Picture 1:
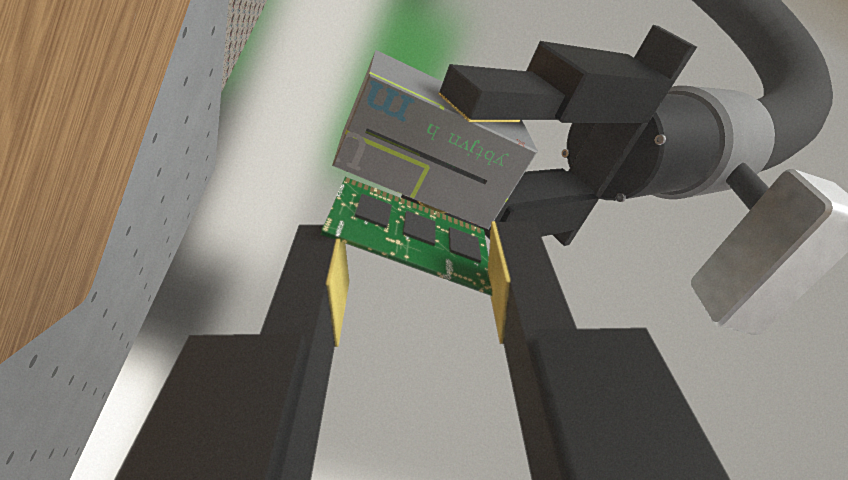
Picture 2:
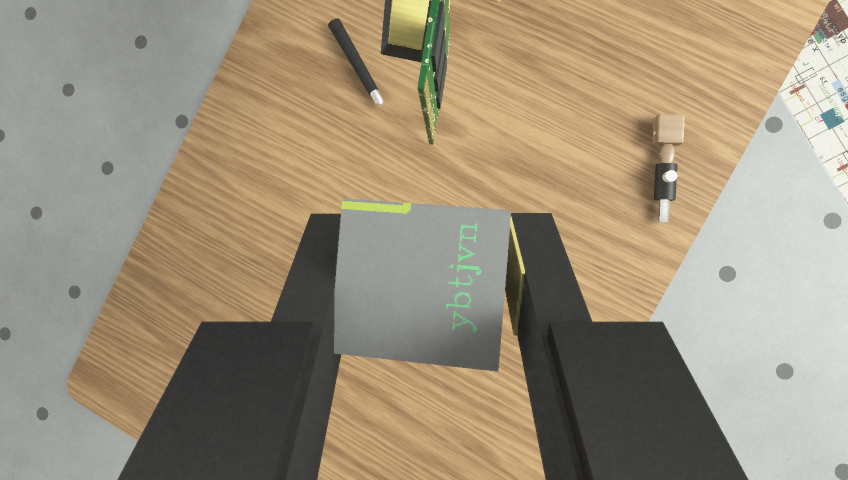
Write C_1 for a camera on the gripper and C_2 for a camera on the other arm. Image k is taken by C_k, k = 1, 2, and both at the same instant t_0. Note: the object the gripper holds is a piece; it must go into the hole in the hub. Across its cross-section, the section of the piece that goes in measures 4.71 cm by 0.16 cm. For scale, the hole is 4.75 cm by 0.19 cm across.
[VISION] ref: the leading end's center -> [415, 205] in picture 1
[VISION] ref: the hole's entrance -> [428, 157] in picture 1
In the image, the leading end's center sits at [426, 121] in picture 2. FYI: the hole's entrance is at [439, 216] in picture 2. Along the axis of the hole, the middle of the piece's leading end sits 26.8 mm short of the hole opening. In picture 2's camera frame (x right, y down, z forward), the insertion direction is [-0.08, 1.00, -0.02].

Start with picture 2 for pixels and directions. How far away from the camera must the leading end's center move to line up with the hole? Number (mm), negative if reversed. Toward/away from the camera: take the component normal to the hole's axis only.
-3
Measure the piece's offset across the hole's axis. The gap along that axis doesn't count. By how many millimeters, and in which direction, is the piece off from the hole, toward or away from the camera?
3 mm away from the camera
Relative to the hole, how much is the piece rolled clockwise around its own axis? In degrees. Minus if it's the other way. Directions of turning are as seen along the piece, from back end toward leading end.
-3
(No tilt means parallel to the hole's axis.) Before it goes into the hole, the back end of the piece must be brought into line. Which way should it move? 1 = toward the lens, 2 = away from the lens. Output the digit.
1
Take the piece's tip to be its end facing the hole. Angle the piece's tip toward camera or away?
away
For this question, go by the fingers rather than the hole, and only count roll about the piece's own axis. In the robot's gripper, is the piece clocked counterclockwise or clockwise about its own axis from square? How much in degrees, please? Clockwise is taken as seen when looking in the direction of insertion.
clockwise, 23°
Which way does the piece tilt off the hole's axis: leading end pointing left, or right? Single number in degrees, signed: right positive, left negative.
-4
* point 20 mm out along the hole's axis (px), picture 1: [429, 182]
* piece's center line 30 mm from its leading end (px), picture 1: [411, 251]
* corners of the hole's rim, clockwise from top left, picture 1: [367, 128], [487, 180], [484, 184], [365, 133]
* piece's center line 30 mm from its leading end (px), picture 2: [442, 20]
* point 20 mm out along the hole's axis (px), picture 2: [445, 144]
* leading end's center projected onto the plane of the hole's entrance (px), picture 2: [418, 215]
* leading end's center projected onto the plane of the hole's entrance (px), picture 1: [414, 169]
